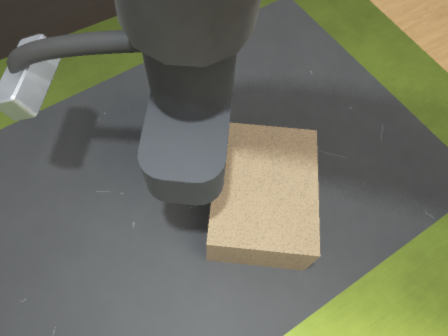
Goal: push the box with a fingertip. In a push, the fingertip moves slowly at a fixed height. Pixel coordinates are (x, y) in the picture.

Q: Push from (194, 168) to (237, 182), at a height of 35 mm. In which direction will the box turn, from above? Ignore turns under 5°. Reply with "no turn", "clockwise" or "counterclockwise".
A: no turn
